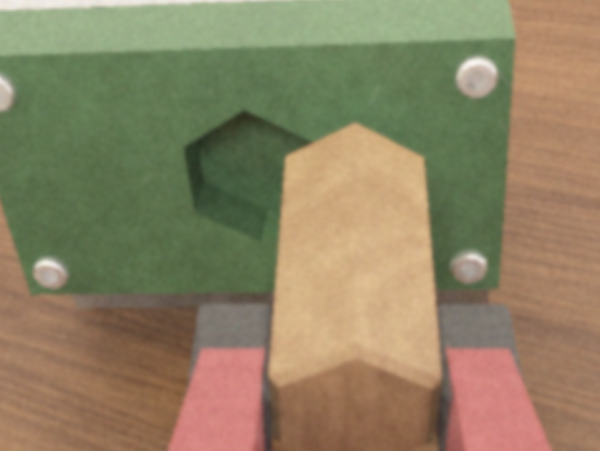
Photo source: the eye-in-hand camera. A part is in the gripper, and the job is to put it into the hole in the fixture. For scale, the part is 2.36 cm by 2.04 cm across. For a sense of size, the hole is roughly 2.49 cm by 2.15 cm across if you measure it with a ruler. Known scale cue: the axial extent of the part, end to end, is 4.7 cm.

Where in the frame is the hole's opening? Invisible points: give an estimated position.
(253, 179)
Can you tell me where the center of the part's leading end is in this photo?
(353, 184)
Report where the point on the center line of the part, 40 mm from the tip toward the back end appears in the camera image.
(354, 376)
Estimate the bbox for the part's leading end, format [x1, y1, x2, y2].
[294, 130, 414, 234]
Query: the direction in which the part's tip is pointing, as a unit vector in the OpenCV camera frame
[0.02, -0.73, 0.68]
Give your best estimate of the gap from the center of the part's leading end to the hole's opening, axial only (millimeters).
8.0 mm
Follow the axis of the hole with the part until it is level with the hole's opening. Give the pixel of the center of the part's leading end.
(356, 158)
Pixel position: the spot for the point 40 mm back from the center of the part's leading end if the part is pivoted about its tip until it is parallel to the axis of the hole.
(340, 355)
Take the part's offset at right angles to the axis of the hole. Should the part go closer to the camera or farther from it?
Farther
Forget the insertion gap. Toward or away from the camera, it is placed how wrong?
Too much toward the camera
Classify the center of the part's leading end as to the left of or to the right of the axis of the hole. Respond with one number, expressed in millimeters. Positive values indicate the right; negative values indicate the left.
15.9
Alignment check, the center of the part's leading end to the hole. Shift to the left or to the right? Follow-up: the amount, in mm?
left, 15.9 mm
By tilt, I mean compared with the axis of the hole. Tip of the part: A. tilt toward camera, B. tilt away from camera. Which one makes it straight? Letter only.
B
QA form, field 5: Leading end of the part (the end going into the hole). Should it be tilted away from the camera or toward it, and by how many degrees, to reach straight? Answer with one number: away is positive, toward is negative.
5°
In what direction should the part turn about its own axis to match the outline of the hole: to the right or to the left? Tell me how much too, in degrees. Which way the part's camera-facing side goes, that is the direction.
left, 4°
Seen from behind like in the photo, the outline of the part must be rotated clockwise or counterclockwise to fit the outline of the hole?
counterclockwise
